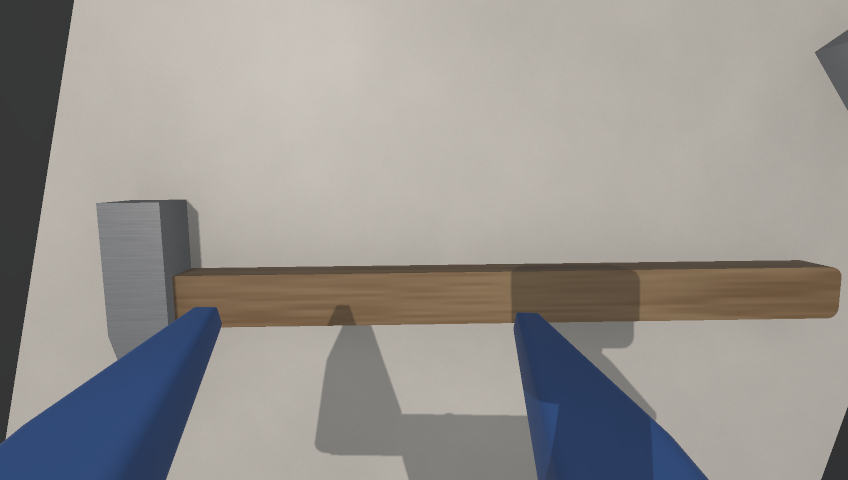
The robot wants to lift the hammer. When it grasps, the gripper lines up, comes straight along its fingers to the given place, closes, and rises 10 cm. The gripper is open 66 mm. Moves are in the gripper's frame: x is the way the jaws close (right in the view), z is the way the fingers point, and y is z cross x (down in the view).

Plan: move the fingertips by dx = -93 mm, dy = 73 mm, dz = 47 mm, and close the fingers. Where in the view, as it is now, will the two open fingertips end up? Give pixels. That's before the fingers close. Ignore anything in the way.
(51, 358) and (227, 361)

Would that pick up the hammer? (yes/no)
yes
